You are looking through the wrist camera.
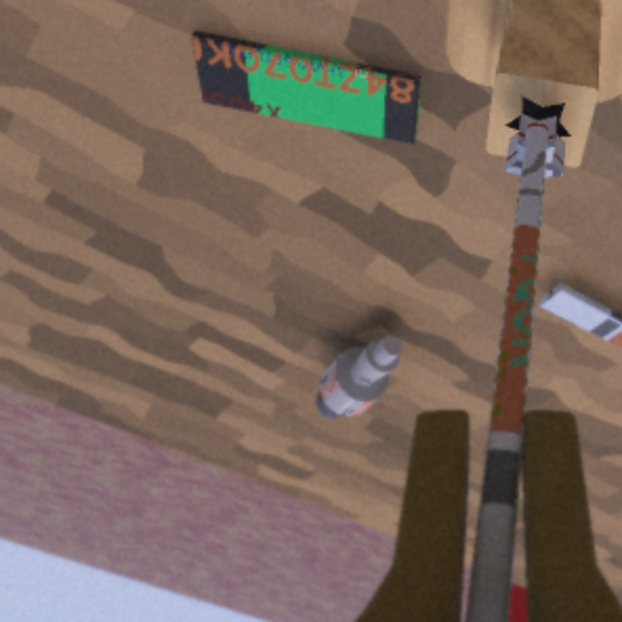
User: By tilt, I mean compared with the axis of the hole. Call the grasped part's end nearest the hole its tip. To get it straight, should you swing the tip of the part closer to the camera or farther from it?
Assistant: closer

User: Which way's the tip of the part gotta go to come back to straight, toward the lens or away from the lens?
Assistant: Toward

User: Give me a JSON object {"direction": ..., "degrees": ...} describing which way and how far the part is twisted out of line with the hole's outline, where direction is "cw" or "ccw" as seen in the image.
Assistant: {"direction": "ccw", "degrees": 5.5}

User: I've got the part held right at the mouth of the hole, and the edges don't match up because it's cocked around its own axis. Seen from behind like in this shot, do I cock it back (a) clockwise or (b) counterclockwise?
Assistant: a

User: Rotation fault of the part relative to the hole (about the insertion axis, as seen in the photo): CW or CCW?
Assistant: CCW
